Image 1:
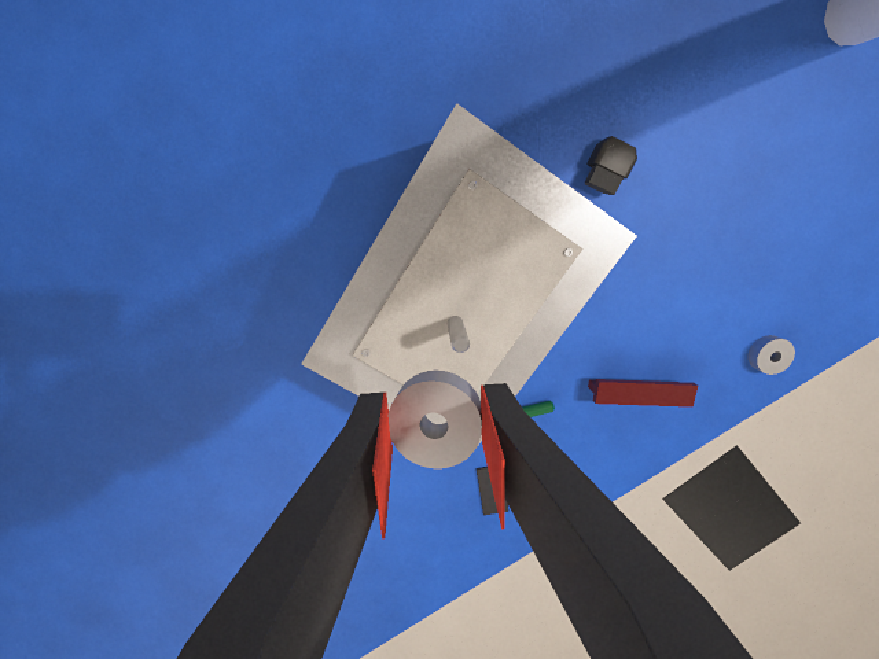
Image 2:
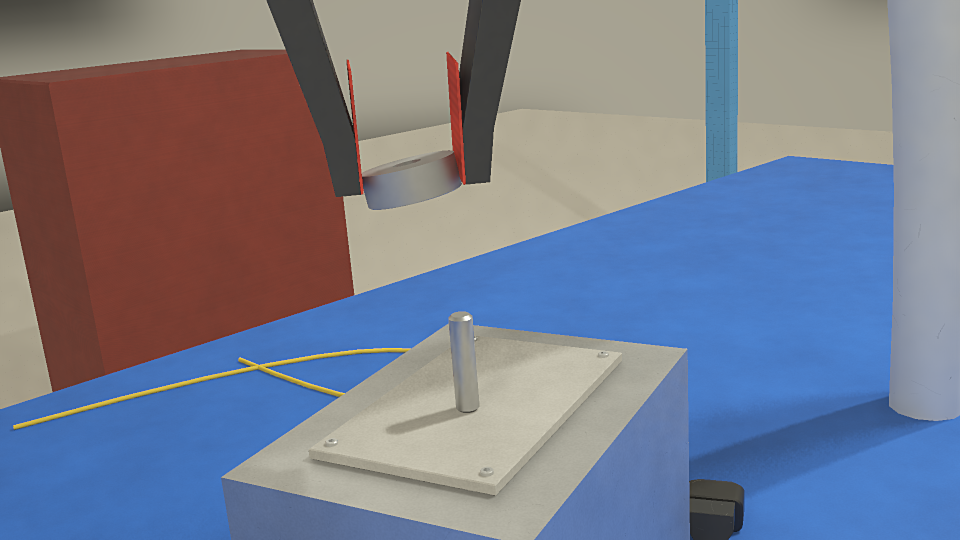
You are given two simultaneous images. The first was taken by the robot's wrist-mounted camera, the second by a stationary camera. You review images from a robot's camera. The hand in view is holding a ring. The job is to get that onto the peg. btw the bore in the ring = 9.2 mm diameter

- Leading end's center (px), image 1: [438, 411]
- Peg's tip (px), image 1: [460, 345]
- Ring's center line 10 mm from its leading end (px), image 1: [434, 425]
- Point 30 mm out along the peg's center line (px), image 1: [467, 371]
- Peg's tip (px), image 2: [460, 314]
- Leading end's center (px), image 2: [415, 195]
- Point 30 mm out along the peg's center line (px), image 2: [453, 228]
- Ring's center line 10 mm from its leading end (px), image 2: [407, 165]
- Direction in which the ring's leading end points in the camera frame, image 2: [0.24, 0.94, 0.24]
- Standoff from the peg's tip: 44.0 mm
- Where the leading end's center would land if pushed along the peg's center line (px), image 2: [427, 326]
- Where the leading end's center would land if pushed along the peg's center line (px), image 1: [434, 364]
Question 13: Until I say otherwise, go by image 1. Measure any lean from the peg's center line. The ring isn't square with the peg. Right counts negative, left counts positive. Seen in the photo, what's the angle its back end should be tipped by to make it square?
-9°
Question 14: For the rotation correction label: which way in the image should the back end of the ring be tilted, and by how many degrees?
Right, 9°
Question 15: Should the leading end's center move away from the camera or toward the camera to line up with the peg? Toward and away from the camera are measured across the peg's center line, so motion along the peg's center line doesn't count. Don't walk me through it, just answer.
Toward
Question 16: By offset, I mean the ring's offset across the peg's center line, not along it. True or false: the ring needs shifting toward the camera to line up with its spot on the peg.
True
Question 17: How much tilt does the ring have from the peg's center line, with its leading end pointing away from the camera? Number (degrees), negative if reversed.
5
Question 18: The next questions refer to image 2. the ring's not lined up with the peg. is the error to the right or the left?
to the left
